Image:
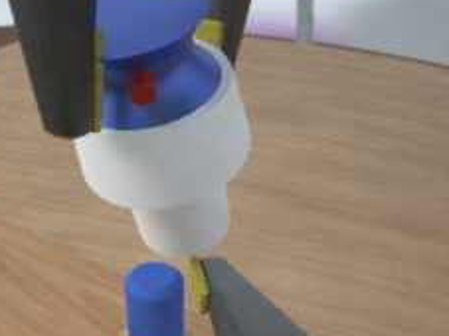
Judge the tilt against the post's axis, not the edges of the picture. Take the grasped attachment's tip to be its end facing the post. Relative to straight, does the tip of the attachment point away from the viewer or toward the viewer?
away

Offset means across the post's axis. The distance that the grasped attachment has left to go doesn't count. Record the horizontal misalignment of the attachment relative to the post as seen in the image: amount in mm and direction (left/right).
8 mm right

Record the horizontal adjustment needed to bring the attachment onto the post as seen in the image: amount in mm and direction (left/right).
8 mm left

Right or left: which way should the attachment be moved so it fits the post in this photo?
left

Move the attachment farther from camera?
Yes

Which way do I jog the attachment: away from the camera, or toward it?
away

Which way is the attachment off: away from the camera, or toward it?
toward

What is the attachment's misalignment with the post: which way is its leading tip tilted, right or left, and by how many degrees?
Right, 10 degrees
